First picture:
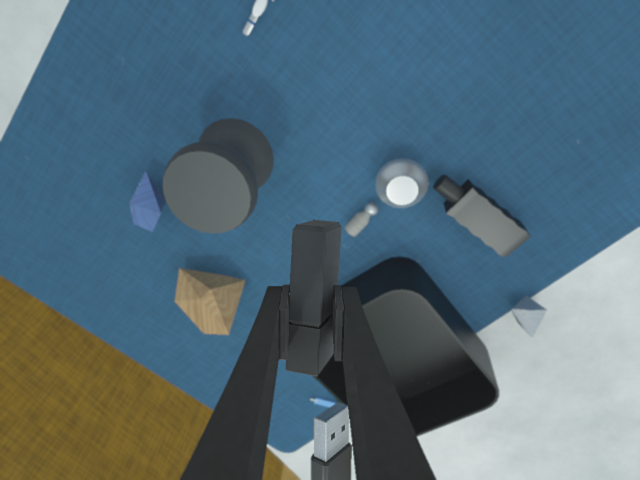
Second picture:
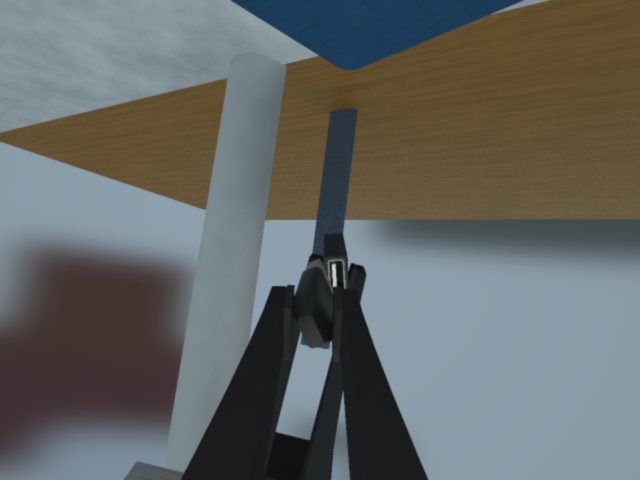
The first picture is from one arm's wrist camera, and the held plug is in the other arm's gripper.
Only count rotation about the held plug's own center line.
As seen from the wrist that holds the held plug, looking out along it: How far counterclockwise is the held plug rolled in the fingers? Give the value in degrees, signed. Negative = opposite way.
26
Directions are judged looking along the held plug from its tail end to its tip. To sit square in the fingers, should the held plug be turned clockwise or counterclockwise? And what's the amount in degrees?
26 degrees clockwise
